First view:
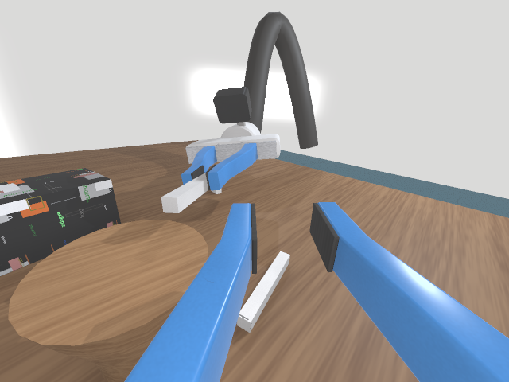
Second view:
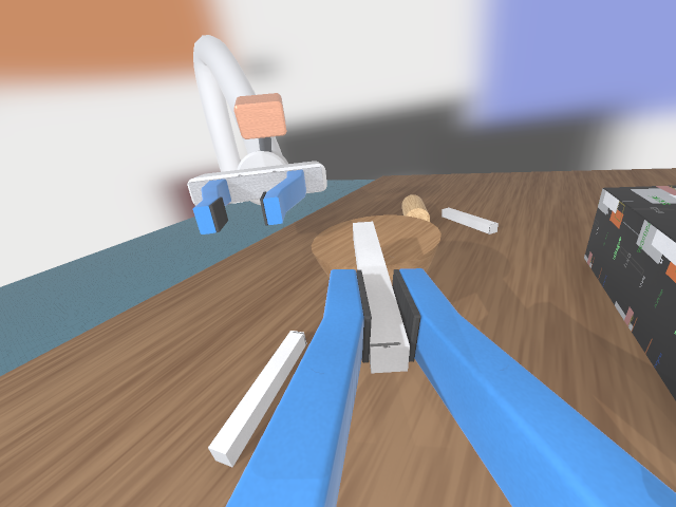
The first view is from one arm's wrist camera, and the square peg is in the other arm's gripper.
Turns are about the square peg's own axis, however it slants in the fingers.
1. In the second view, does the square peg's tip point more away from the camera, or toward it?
away
